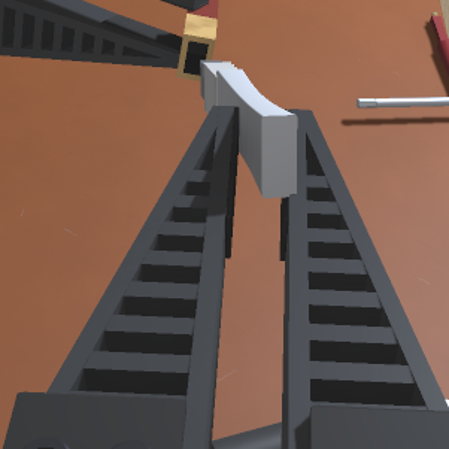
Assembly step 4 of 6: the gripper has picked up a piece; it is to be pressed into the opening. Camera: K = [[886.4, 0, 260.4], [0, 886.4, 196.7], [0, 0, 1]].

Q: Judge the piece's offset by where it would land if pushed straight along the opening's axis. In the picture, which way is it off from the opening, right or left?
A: right
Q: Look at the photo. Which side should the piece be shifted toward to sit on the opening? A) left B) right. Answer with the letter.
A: A
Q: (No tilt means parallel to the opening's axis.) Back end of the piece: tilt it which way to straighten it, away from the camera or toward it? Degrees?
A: Away from the camera, 16°
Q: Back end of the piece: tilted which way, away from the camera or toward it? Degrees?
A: Toward the camera, 16°
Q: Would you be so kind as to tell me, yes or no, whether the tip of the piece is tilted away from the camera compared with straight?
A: Yes
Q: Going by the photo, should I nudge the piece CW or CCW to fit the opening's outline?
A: Nudge it 10° CW.
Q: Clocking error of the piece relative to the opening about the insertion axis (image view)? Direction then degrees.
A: CCW 10 deg
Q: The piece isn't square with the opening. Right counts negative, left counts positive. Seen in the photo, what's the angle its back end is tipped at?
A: -8°
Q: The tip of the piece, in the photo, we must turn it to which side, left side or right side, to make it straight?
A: right
